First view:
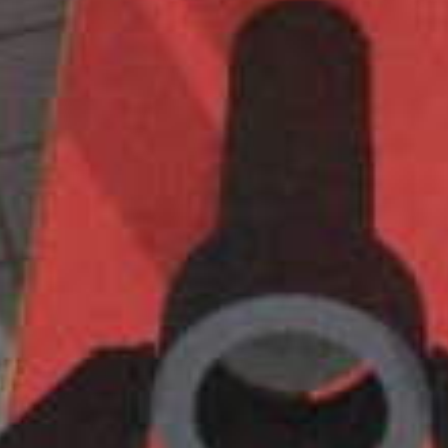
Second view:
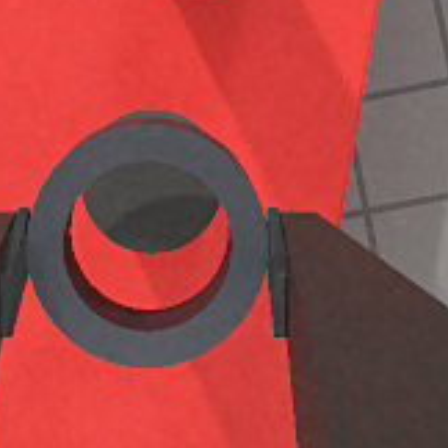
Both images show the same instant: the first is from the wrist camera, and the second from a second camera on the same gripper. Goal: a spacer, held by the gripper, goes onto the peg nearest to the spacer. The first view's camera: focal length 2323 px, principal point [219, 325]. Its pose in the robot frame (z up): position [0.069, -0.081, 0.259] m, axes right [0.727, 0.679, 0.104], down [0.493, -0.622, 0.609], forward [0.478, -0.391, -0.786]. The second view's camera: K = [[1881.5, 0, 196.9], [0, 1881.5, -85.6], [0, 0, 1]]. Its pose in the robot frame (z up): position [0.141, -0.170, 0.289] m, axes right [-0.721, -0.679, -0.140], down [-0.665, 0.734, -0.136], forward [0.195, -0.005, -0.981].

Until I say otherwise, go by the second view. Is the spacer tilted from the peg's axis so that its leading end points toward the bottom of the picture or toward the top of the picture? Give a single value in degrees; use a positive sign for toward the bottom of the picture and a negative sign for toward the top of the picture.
-3
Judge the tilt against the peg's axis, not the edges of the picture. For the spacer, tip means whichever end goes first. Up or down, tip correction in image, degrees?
Down 3°
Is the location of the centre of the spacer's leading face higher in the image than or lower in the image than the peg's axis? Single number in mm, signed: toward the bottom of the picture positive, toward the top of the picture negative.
+4.2
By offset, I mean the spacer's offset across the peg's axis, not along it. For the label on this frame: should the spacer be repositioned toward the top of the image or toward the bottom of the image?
Top
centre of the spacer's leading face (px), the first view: [293, 324]
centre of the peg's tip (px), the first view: [292, 325]
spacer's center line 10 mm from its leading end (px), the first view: [291, 399]
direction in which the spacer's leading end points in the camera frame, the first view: [0.05, -0.55, 0.84]
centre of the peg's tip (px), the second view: [152, 180]
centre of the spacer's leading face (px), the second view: [149, 230]
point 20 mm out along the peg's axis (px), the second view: [148, 188]
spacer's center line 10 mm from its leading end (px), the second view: [147, 243]
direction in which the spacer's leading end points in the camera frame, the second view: [-0.01, 0.06, 1.00]
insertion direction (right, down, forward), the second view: [-0.01, 0.11, 0.99]
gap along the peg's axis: 5.6 mm
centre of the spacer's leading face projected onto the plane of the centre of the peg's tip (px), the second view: [150, 226]
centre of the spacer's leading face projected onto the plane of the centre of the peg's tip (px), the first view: [295, 282]
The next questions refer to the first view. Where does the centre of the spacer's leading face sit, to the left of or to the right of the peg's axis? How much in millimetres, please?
right, 0.1 mm
